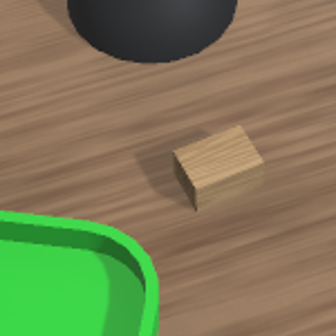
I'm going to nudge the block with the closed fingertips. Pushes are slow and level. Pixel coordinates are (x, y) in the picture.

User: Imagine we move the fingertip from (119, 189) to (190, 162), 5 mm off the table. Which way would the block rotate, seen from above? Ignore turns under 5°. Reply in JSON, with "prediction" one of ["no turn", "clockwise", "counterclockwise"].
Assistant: {"prediction": "clockwise"}

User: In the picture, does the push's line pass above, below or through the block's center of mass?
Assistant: Above it

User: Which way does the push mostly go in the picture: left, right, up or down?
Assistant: right
